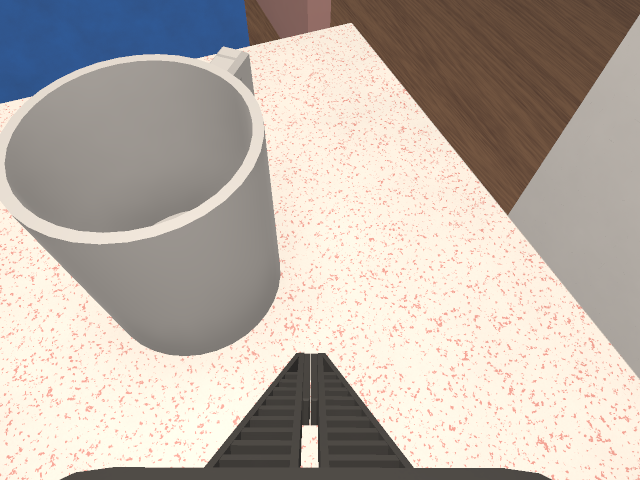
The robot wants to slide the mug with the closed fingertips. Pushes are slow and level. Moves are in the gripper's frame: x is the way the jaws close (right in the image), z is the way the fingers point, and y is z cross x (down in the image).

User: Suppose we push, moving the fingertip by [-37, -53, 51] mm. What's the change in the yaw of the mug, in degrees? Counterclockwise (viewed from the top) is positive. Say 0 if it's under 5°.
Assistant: 31
